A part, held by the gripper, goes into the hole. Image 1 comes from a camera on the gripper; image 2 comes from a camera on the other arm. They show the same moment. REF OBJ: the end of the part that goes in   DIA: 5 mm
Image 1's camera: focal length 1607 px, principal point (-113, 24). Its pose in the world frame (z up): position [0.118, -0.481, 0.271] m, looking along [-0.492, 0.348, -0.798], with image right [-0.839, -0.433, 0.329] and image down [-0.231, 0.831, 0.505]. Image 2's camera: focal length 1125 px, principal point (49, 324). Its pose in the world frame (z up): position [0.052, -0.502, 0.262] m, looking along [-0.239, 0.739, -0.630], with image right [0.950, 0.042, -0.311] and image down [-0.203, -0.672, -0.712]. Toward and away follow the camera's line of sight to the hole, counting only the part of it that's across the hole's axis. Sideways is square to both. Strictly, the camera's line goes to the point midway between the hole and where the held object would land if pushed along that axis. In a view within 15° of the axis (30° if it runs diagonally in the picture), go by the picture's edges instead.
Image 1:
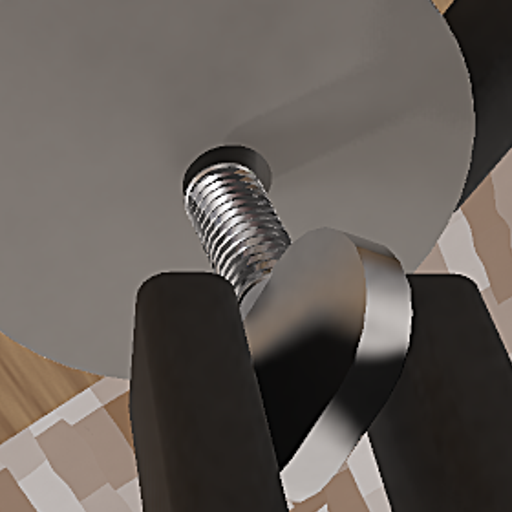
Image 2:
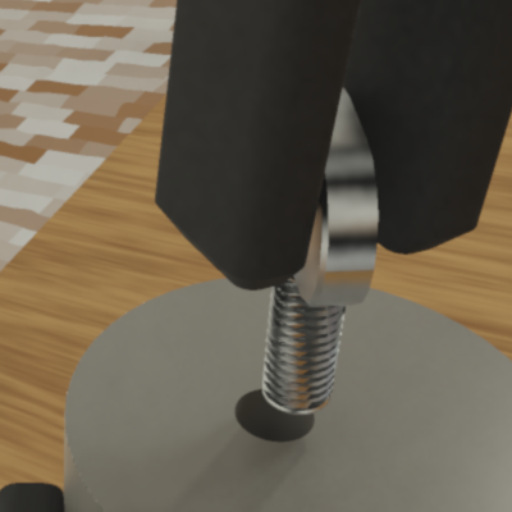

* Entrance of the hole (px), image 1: (227, 182)
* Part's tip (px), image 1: (221, 194)
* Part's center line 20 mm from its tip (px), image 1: (326, 404)
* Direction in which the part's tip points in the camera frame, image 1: [-0.09, -0.45, 0.89]
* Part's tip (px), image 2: (296, 392)
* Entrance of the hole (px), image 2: (274, 414)
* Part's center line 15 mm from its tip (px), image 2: (318, 219)
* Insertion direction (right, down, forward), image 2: [0.00, 0.79, 0.62]
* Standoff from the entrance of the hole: 2.5 mm
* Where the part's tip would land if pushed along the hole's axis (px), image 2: (291, 418)
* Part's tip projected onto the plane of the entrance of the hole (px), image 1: (213, 172)
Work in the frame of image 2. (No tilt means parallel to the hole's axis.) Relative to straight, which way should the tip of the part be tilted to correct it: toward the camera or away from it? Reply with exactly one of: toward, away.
toward
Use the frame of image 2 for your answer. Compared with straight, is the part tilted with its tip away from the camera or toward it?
It's tilted with its tip away from the camera.
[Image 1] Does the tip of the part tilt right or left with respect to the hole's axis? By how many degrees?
Left, 3.9°
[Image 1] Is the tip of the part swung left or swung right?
It's swung left.
